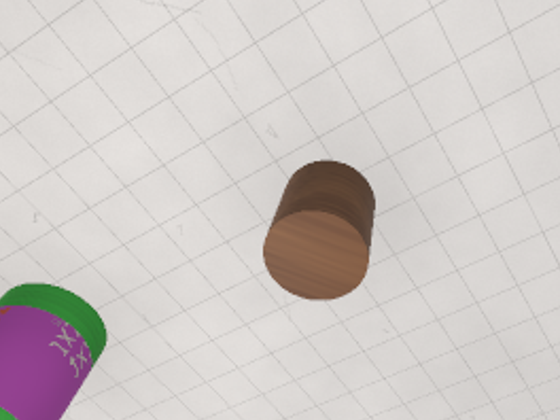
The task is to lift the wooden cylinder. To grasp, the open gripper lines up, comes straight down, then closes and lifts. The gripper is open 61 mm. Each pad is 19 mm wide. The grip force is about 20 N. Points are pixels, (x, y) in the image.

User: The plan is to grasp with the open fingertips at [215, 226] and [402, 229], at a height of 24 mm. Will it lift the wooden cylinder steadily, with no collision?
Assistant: Yes.
